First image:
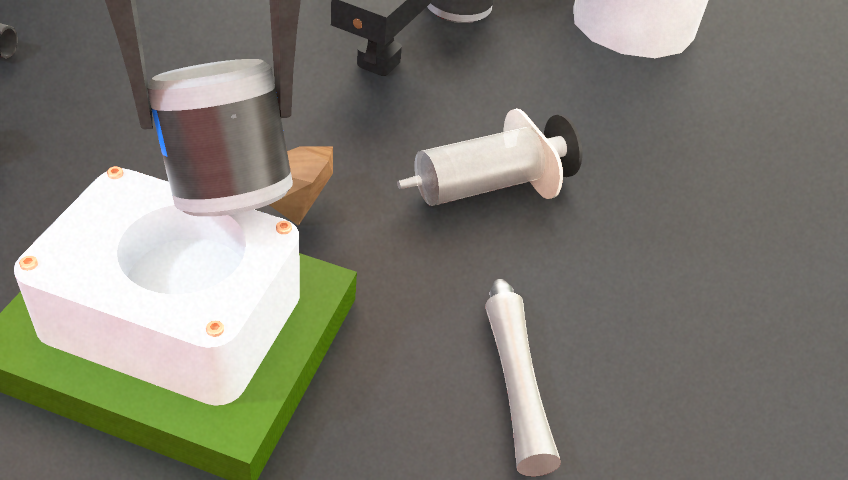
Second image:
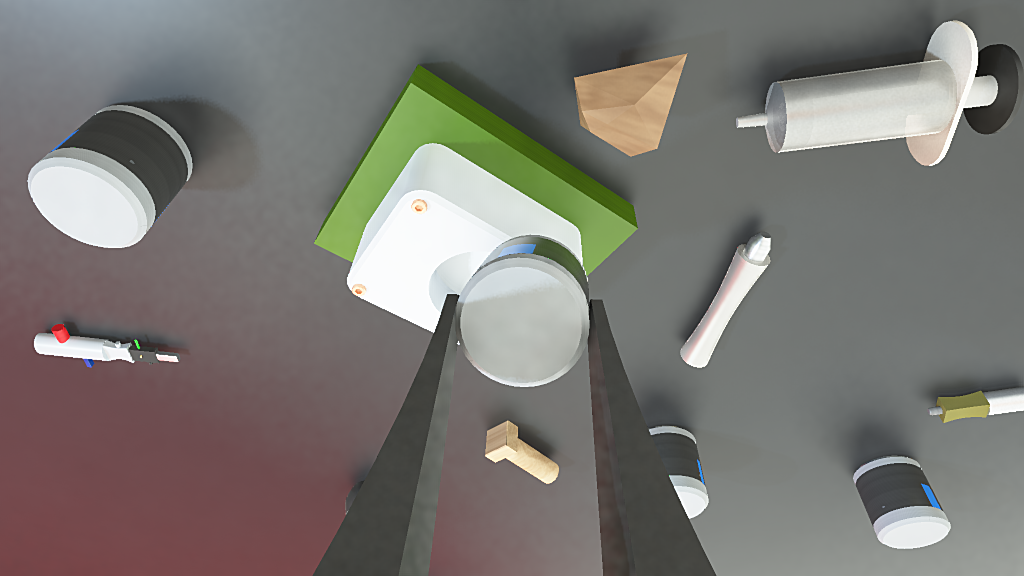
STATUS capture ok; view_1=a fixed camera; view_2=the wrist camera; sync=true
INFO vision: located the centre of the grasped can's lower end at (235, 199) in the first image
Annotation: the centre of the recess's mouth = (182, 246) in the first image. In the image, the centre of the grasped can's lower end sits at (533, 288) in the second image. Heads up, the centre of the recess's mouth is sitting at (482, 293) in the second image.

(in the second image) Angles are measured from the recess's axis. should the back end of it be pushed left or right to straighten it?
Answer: right
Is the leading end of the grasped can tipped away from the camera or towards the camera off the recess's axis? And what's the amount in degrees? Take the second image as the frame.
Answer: 28° away
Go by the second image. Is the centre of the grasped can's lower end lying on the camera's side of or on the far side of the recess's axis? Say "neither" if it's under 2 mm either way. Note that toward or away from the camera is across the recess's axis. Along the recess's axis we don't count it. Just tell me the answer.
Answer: camera's side
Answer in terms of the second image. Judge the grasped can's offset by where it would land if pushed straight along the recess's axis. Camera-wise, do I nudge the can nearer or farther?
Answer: farther
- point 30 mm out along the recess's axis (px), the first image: (170, 170)
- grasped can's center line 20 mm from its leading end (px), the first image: (222, 135)
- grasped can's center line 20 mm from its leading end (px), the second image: (527, 305)
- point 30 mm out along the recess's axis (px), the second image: (475, 359)
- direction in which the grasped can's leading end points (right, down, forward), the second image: [0.12, -0.25, 0.96]
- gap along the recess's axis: 8 mm
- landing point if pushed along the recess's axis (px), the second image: (533, 272)
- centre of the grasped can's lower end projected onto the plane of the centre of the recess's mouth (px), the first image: (236, 217)
